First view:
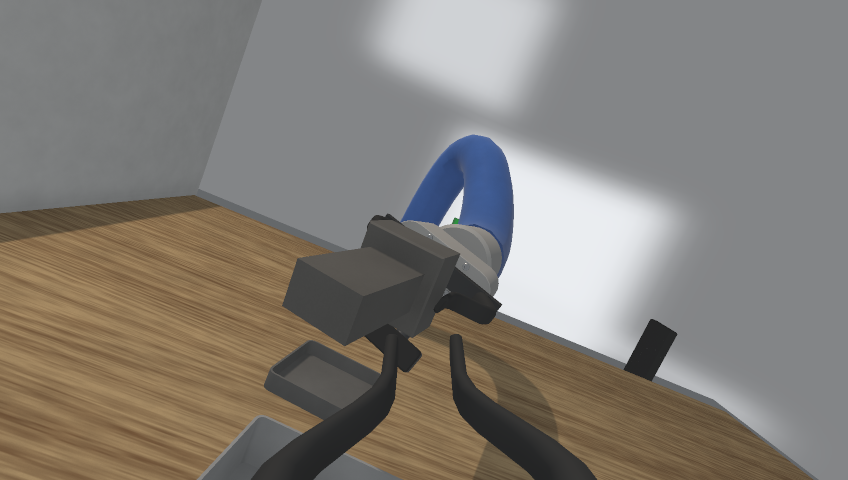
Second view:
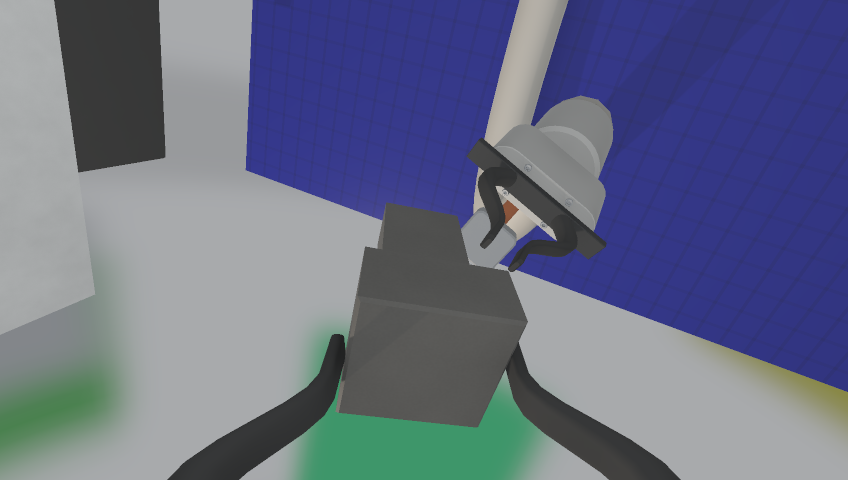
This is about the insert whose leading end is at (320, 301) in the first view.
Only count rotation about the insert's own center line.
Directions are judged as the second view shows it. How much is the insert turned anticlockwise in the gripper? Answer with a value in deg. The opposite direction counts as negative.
-13

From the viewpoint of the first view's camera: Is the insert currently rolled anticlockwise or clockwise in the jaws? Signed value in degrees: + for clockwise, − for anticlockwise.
-13
